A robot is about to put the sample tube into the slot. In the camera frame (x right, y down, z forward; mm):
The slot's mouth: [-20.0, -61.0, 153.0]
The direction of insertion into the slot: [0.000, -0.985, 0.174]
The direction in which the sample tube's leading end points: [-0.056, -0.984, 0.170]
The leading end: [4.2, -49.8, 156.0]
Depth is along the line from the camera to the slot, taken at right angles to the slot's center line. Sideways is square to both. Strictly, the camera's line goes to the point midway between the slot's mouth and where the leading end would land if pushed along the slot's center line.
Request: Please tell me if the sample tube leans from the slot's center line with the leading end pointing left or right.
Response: left
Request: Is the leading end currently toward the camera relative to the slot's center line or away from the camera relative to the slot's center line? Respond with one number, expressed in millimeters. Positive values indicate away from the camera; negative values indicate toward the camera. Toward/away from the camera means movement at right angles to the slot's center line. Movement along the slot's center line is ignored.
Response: 3.6
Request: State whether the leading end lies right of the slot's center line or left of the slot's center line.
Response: right
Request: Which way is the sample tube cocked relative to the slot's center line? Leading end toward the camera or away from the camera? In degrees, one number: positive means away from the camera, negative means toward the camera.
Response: 0
